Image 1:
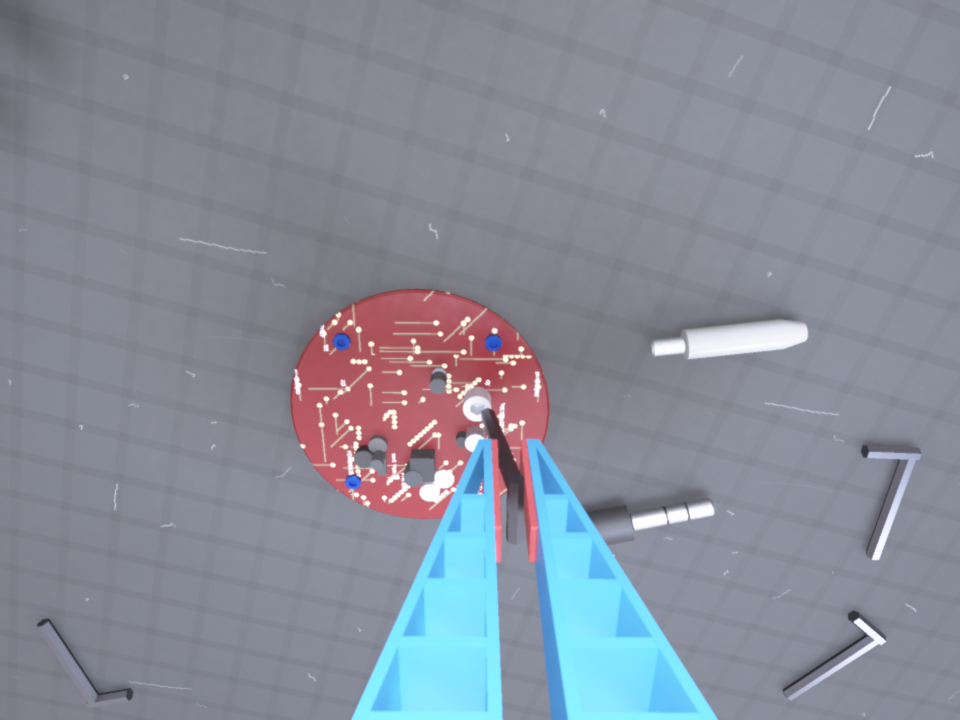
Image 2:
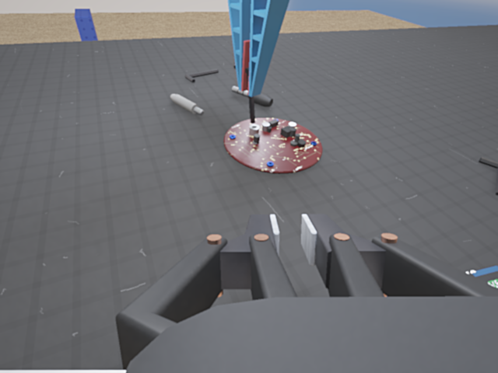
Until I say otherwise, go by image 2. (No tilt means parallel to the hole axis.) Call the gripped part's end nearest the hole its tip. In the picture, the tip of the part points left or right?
right
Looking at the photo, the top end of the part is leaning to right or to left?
left
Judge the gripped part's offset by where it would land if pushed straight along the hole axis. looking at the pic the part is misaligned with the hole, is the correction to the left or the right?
to the right
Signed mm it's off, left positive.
2 mm
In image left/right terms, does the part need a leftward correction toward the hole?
No
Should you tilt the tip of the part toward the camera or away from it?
away
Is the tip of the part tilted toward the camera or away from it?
toward
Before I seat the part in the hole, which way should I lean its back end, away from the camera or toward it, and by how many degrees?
Toward the camera, by 3.9 degrees.
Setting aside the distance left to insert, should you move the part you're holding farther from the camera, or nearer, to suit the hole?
Nearer
